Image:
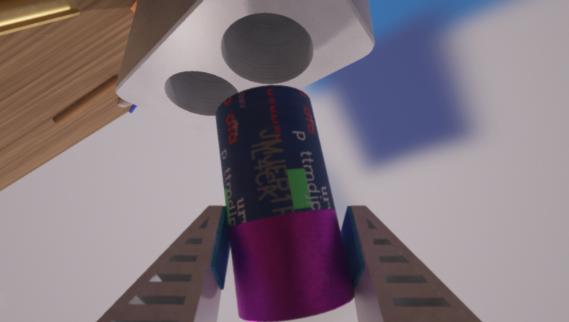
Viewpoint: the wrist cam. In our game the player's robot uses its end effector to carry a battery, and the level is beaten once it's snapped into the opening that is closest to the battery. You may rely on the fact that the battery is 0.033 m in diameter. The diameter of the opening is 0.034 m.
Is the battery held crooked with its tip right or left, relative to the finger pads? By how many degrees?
left, 10 degrees
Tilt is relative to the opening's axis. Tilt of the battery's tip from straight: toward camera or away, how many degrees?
Toward, 3°
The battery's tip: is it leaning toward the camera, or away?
toward
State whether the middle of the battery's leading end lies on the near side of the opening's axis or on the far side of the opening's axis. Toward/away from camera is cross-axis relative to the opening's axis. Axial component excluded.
far side
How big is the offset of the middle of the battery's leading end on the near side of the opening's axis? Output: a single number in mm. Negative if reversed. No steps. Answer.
-2
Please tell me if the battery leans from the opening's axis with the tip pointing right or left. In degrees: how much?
left, 10 degrees
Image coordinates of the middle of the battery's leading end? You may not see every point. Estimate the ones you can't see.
(264, 112)
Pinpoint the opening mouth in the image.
(267, 54)
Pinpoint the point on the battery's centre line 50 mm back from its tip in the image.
(289, 263)
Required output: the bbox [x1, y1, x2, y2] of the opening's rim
[220, 12, 313, 84]
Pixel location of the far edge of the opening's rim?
(266, 83)
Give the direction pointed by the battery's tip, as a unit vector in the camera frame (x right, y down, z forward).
[-0.17, -0.95, 0.27]
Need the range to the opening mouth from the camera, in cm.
10.6 cm
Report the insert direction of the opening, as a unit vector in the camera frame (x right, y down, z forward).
[0.00, -0.94, 0.34]
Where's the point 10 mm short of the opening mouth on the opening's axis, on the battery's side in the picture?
(266, 76)
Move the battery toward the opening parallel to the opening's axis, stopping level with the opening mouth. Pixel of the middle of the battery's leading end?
(265, 57)
